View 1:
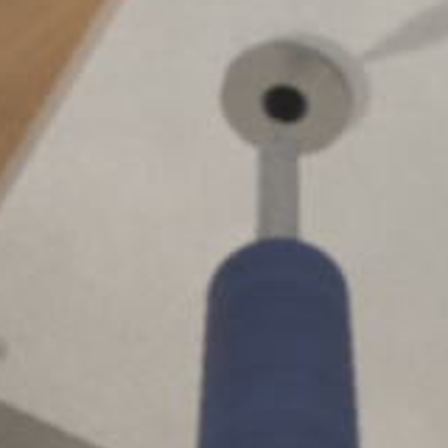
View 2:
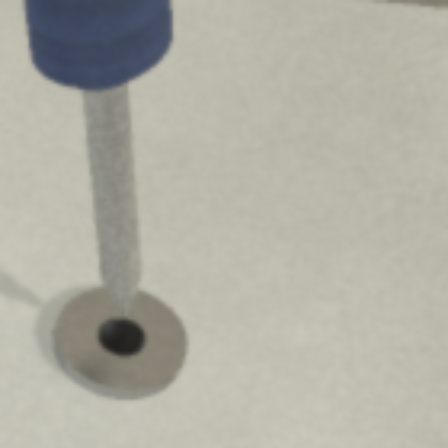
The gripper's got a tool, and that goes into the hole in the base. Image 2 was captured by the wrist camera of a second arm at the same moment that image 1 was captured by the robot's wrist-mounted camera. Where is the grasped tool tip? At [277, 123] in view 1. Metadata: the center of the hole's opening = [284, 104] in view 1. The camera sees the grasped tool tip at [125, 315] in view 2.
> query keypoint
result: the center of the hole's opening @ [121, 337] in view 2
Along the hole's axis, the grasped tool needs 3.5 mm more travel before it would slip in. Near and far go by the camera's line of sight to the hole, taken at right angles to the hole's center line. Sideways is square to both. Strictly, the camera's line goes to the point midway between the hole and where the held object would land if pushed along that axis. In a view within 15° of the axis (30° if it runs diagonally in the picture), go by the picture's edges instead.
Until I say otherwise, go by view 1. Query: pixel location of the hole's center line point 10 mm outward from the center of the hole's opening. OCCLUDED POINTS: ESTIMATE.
[264, 173]
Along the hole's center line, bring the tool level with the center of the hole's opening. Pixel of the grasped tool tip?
[284, 99]
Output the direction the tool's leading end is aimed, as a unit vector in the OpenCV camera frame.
[-0.08, -0.30, 0.95]
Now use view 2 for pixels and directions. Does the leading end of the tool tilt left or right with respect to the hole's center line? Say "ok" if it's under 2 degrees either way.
right
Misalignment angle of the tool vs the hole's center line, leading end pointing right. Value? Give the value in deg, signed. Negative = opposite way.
16
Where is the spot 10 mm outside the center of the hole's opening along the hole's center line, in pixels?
[147, 267]
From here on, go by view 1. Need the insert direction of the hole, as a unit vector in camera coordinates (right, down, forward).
[0.10, -0.50, 0.86]
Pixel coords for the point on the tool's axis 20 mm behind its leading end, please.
[277, 227]
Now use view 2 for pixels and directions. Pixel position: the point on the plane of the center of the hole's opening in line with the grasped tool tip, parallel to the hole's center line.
[116, 338]
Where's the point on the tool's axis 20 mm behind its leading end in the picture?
[110, 152]
